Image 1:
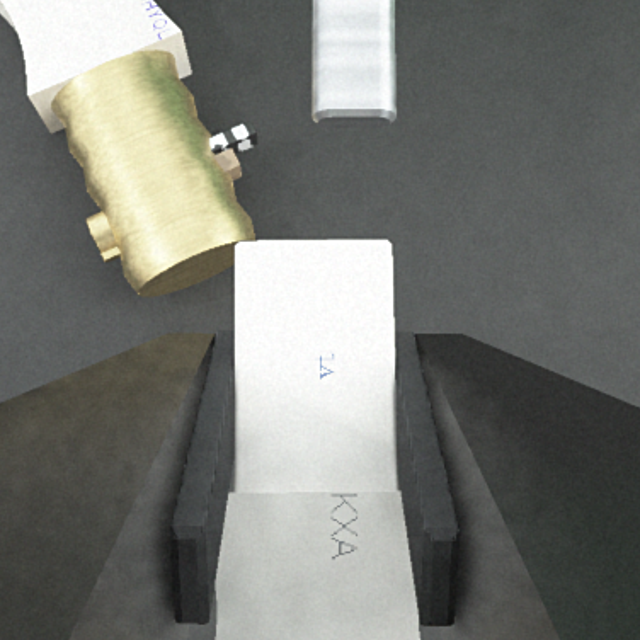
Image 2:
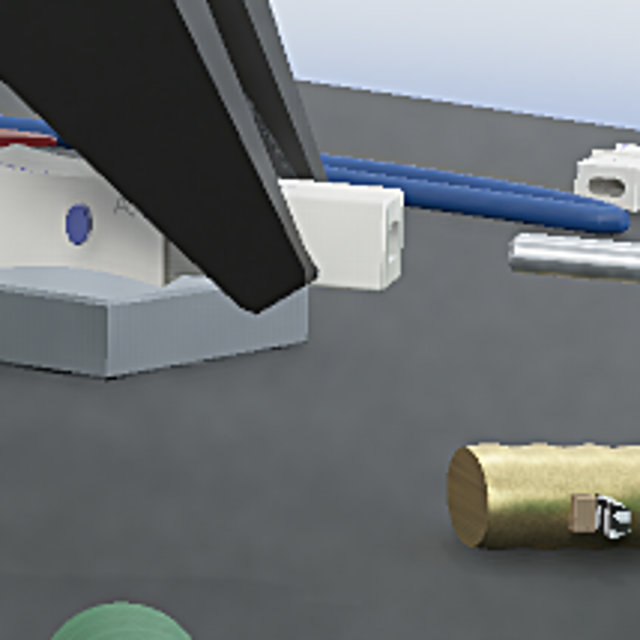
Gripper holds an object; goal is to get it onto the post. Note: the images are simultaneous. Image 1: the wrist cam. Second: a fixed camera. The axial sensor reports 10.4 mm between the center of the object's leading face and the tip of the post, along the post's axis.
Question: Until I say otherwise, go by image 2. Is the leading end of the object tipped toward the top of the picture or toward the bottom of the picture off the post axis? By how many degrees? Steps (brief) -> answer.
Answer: Leading end at [393, 240]
30 mm back along its center line: [37, 209]
If it were straight, that would be at [38, 208]
The difference has a component of 1.1 px toward the bottom of the picture
At about 12.01 px/mm, that's 1.1 / 12.01 = 0.1 mm
Its rear end leans asin(0.1 / 30) = 0° that way
Final answer: 0 degrees
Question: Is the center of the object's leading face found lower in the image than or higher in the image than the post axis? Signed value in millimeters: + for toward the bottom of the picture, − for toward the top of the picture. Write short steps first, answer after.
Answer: Leading end at [393, 240], post at [512, 252]
Gap along the axis ≈ 10.4 mm
Pushed straight on, it lands at [516, 251]
Its miss has a component of 1.4 px toward the top of the picture
Scale that way ≈ 11.97 px/mm
Offset = 1.4 / 11.97 = 0.1 mm
Final answer: -0.1
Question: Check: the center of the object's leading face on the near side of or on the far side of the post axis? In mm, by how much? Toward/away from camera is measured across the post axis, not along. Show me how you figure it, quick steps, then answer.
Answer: Image 2: leading end at [393, 240], post at [512, 252]
Image 1: leading end at [313, 255], post at [354, 122]
Let g be the gap along the axis, d the offset away from image 2's camera, and s the offset downward in image 2
s ≈ -0.1 mm
In image 2 it looks 10.1 mm out along the axis: 0.99 g - 0.11 d = 10.1
In image 1 it looks -3.1 mm across the axis (right is positive): -1.0 d + 0.08 s = -3.1
Solving: g = 10.5 mm, d = 3.1 mm
Final answer: 3.1 mm to the far side
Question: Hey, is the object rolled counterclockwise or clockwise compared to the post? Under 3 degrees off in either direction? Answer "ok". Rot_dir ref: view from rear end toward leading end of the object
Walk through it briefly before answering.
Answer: Across its leading end, its midline runs from [392, 285] to [395, 194]
Matched to the post, that would run from [392, 285] to [395, 194]
So it's rolled about 0°
Final answer: ok
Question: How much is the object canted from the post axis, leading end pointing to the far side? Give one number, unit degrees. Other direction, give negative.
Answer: 1
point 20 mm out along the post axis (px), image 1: [355, 381]
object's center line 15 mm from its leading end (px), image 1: [315, 457]
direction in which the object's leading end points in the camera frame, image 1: [-0.01, -0.98, 0.21]
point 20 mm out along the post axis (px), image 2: [274, 231]
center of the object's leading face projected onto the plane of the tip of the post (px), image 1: [313, 123]
